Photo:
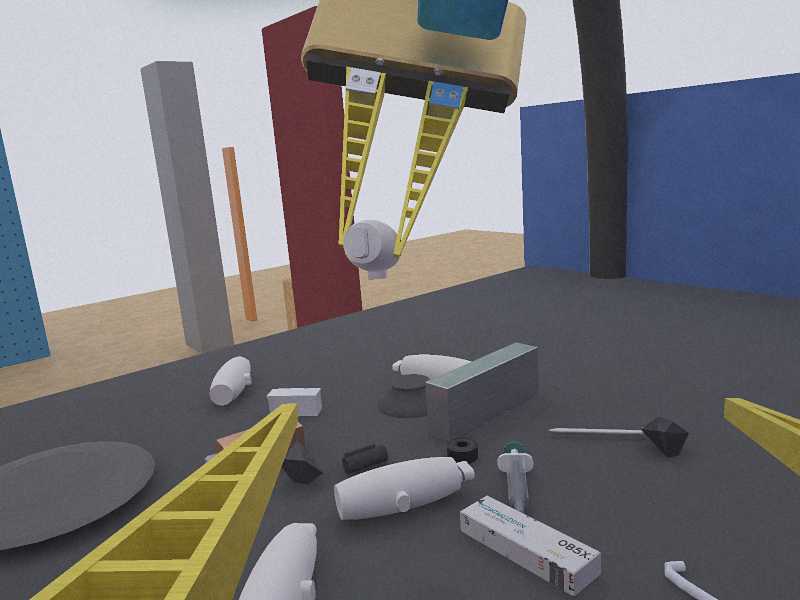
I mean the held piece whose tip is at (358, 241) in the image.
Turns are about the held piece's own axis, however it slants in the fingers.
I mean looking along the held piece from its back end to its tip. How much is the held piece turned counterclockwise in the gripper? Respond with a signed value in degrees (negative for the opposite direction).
-13
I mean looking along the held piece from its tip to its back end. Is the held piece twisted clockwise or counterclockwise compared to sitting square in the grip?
counterclockwise
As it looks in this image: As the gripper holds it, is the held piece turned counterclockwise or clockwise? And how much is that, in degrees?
counterclockwise, 13°
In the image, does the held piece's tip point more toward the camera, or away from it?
toward
